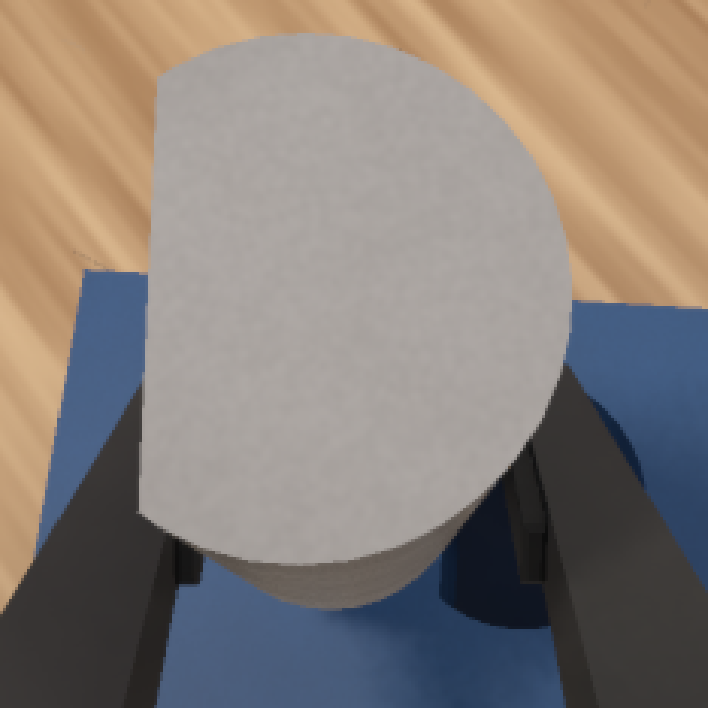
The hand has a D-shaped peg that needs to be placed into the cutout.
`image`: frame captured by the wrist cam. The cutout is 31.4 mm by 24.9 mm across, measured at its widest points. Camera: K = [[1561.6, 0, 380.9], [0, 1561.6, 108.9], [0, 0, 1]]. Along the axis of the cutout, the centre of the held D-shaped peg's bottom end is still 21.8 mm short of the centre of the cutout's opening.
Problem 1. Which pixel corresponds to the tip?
(331, 468)

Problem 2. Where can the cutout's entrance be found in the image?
(519, 497)

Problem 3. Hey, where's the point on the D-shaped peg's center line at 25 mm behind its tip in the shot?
(327, 440)

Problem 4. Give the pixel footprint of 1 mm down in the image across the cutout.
8.2

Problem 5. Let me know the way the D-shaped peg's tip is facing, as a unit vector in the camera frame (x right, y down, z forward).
[-0.01, 0.33, 0.94]

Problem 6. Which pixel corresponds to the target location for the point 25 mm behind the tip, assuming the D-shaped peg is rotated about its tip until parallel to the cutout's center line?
(303, 418)

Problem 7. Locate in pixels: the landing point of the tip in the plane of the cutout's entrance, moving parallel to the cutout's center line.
(350, 502)

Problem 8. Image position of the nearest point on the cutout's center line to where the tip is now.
(519, 462)

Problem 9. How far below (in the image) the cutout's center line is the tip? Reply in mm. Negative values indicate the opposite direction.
0

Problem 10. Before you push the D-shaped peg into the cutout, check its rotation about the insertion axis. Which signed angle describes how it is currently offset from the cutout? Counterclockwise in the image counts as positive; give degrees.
+5°

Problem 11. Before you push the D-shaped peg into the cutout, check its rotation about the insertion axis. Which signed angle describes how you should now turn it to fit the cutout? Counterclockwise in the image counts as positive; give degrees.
-5°

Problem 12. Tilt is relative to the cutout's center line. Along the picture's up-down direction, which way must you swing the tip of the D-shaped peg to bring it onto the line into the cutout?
Downward

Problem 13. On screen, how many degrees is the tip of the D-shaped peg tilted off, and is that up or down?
5°, up

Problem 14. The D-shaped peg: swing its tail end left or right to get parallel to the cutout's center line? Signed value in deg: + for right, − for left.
-5

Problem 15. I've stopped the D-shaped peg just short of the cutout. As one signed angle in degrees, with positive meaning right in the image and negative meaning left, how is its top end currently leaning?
5°
